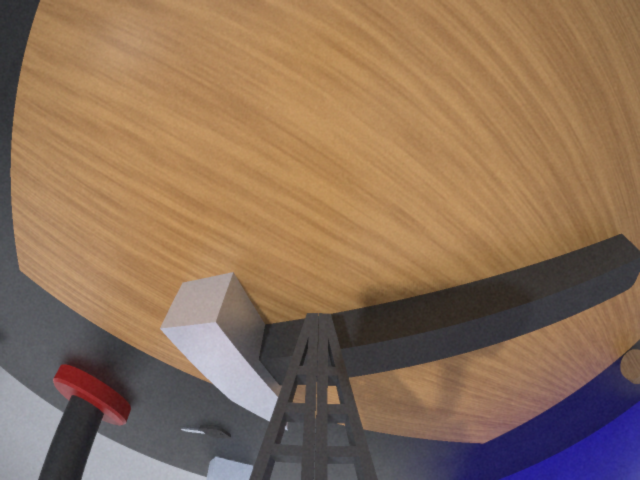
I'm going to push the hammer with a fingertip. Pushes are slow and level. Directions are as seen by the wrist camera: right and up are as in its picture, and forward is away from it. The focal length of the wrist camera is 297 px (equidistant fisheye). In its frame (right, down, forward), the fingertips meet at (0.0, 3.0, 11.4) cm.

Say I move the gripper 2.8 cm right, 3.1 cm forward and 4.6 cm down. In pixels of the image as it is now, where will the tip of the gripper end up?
(372, 383)

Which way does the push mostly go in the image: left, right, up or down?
down

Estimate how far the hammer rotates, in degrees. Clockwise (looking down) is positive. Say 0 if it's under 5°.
44

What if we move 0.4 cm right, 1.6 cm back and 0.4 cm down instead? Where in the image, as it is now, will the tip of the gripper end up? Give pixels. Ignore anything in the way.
(330, 339)

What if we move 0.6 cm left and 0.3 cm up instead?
(302, 309)

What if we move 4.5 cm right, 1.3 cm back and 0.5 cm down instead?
(441, 335)

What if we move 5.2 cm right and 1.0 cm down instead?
(442, 335)
